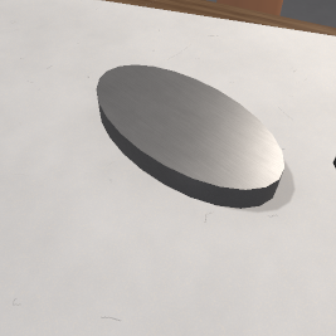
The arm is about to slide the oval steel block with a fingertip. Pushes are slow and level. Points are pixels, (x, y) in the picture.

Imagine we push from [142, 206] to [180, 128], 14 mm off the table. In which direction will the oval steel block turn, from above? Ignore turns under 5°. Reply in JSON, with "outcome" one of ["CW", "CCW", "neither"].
{"outcome": "neither"}
